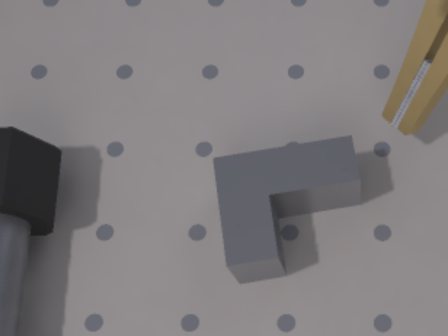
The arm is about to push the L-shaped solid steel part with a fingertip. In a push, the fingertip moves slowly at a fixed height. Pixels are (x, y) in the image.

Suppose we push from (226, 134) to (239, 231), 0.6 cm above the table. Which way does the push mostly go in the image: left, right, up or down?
down

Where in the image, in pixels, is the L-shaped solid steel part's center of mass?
(278, 200)

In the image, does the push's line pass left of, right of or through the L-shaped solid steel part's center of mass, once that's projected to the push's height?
Left of it

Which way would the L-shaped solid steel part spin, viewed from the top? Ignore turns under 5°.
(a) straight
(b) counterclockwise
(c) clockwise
b
